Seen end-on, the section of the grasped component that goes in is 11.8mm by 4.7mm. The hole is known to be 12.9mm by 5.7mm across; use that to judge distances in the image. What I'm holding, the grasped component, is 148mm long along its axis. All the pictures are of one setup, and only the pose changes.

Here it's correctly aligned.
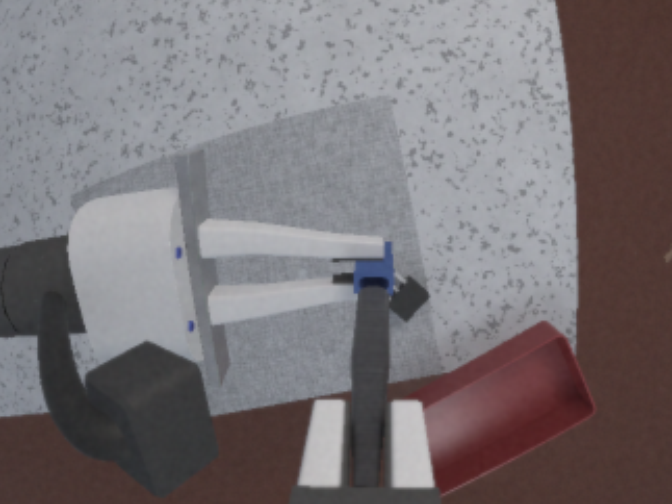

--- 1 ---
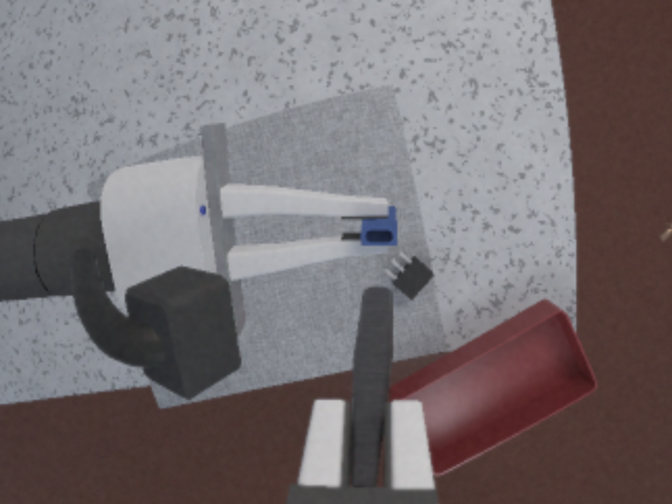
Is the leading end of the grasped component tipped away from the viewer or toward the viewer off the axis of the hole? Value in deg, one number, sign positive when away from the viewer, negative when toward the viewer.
0
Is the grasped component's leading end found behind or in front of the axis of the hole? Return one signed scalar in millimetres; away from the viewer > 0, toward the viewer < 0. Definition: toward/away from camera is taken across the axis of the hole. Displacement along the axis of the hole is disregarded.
12.3

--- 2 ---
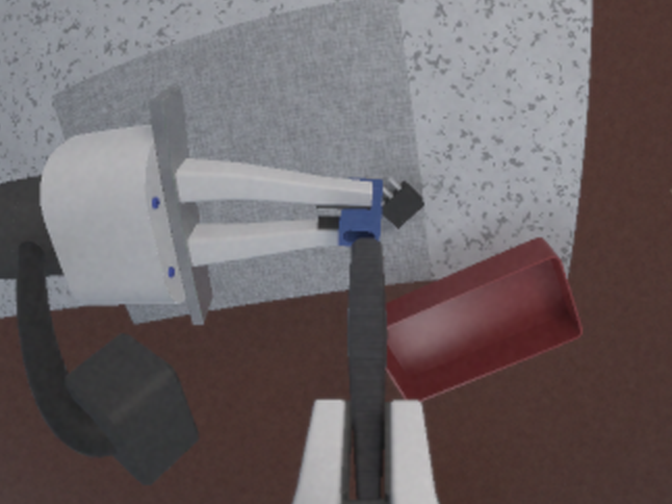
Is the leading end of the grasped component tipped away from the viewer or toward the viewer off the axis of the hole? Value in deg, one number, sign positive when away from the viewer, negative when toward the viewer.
2
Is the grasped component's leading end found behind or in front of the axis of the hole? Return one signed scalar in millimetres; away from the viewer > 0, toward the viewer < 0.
-3.0

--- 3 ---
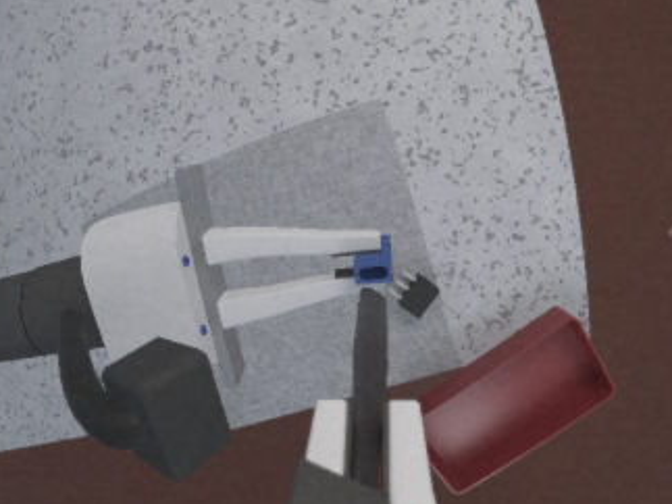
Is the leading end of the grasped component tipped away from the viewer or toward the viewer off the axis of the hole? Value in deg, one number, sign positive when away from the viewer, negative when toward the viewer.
0
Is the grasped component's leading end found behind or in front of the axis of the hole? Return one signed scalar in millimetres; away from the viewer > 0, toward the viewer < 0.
2.7

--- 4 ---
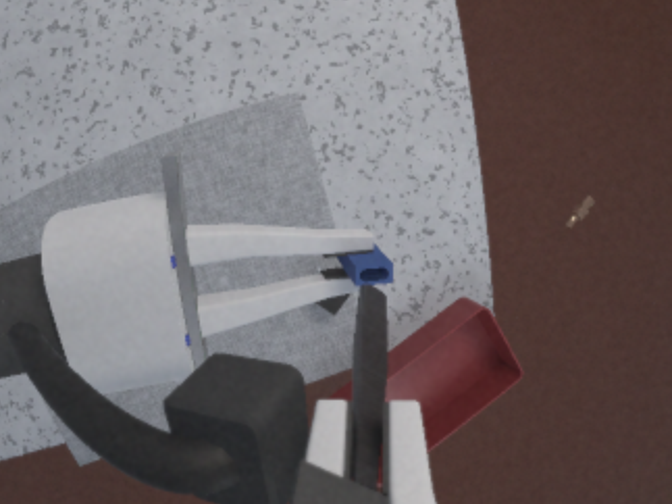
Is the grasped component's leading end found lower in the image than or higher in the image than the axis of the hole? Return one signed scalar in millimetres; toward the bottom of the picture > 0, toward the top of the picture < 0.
1.5

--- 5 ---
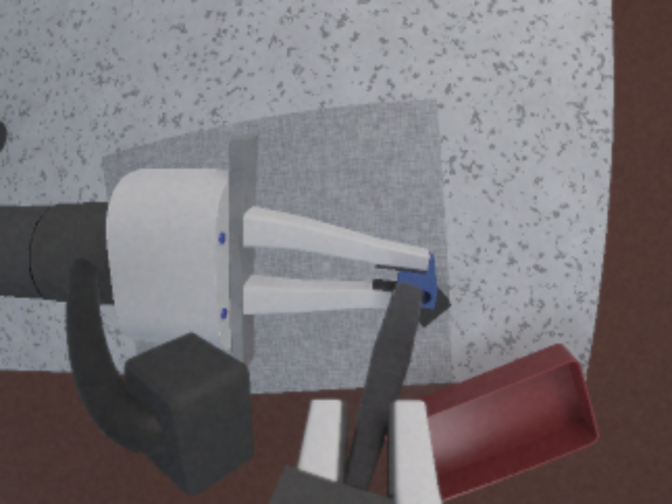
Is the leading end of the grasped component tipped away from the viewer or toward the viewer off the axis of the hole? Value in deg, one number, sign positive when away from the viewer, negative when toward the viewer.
-1
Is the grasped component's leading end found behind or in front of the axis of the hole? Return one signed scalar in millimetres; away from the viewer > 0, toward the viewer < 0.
-5.8

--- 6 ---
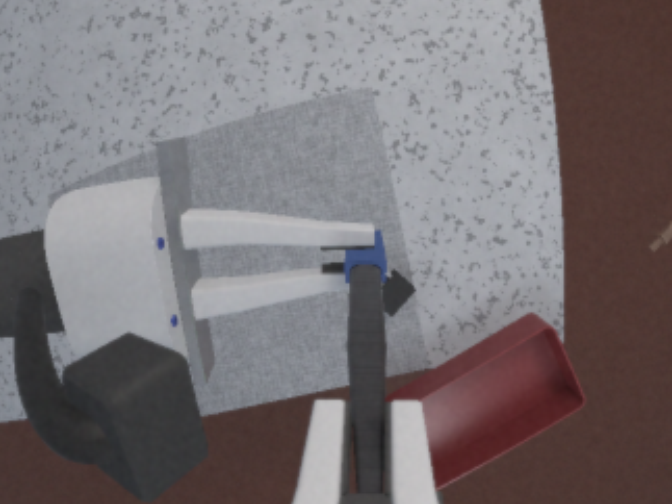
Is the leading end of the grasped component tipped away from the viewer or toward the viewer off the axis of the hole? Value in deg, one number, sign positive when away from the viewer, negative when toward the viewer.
-6
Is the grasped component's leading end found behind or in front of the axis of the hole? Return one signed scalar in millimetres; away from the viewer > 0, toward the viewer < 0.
-2.0
